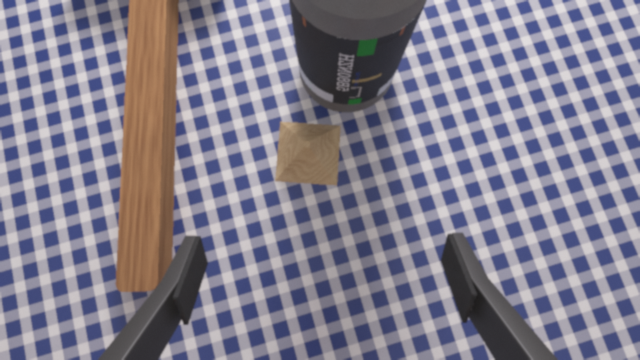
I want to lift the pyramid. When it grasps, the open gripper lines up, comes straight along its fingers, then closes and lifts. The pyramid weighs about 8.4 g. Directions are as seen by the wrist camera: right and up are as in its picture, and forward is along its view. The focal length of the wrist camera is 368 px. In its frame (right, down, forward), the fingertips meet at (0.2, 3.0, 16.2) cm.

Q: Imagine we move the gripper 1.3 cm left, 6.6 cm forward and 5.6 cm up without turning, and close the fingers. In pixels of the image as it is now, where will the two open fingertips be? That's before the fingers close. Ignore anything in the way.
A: (216, 139) and (385, 137)

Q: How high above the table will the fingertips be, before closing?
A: 1.8 cm

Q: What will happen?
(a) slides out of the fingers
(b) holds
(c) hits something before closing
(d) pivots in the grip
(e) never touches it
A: a

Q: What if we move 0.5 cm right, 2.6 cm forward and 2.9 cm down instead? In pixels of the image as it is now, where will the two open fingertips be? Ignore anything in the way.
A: (229, 297) and (435, 295)

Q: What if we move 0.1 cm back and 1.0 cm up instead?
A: (204, 226) and (444, 223)
